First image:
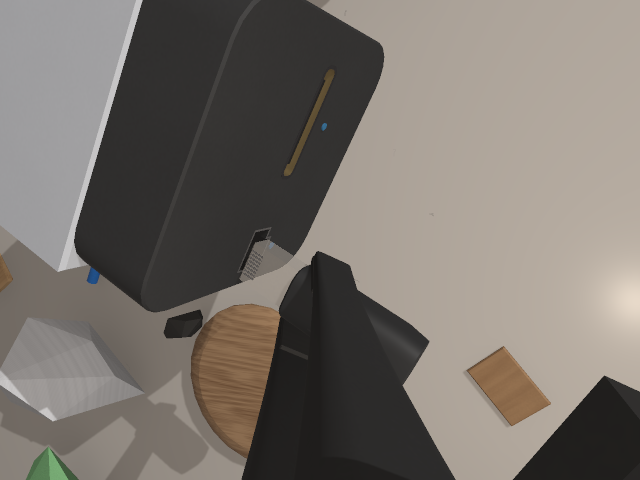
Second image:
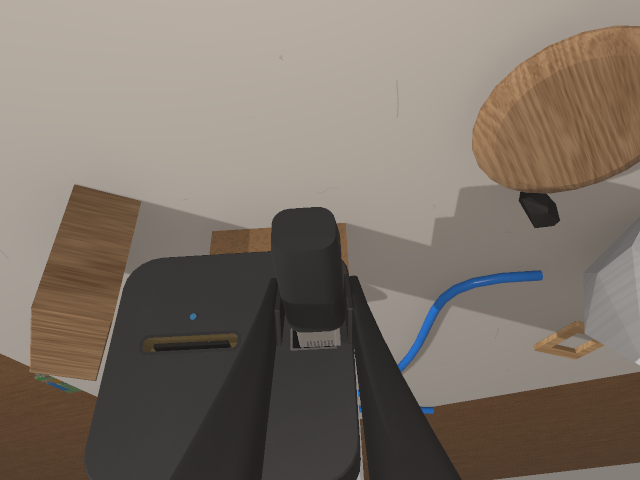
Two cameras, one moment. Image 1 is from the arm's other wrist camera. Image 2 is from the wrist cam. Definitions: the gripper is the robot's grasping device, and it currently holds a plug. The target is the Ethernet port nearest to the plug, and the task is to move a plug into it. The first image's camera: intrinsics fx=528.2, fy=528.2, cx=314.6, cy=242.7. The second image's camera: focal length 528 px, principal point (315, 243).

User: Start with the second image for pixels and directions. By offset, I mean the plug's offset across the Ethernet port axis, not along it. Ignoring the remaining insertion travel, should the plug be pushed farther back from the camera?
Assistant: Yes.
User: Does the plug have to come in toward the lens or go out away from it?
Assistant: out
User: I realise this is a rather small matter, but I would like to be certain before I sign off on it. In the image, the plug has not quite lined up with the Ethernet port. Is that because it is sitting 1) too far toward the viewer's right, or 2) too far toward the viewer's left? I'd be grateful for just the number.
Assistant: 1
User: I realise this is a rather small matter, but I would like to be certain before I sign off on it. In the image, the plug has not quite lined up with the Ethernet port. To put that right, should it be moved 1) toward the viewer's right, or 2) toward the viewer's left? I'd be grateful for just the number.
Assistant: 2
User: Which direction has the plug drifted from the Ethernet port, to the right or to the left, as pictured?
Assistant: It has drifted to the right.
